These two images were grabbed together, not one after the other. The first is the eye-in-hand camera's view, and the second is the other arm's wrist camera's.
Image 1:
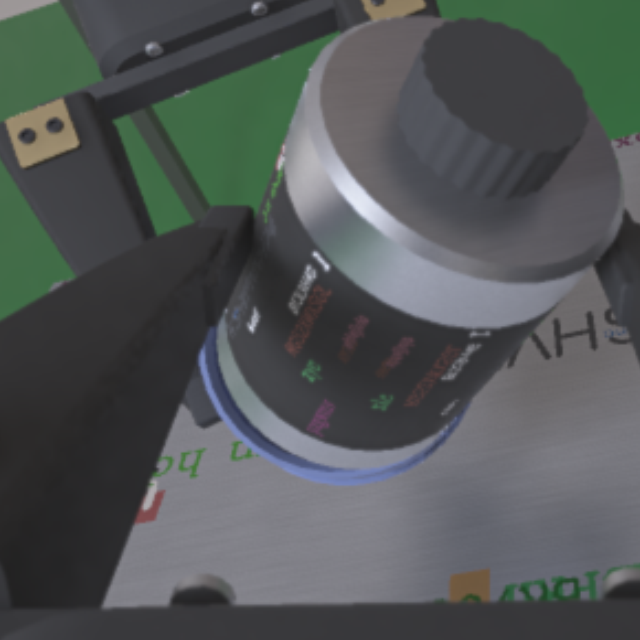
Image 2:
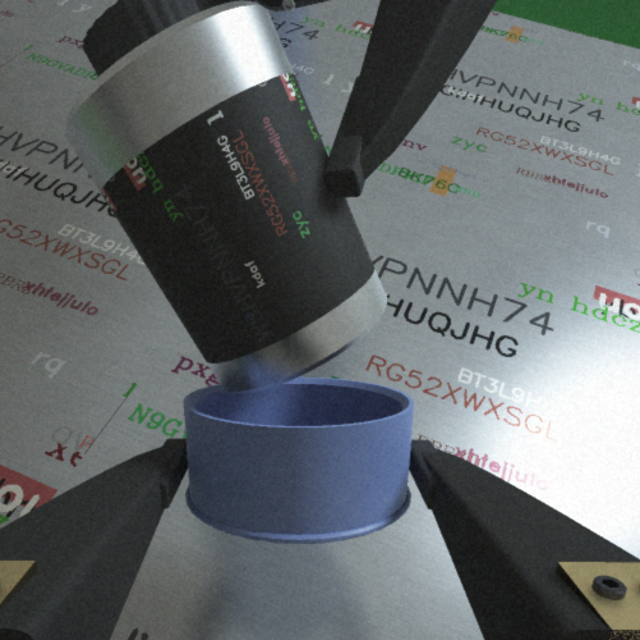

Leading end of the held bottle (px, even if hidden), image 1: (344, 350)
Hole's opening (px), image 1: (342, 330)
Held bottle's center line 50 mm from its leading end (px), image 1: (417, 230)
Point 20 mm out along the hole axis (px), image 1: (335, 315)
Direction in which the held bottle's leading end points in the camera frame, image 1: [-0.39, 0.58, 0.71]
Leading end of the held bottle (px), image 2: (303, 344)
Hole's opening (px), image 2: (299, 397)
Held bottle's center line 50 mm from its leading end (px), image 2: (224, 191)
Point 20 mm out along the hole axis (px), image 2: (299, 334)
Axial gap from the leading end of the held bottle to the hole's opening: 15.9 mm
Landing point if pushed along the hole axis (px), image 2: (303, 392)
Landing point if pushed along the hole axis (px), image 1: (349, 360)
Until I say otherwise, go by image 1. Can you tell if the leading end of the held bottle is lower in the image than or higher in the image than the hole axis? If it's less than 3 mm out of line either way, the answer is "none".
Lower
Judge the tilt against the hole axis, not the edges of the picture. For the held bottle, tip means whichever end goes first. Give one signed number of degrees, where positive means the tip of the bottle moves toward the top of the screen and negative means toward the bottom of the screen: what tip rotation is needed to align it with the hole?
20
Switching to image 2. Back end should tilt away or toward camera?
away
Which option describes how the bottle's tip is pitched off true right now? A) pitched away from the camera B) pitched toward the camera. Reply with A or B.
A
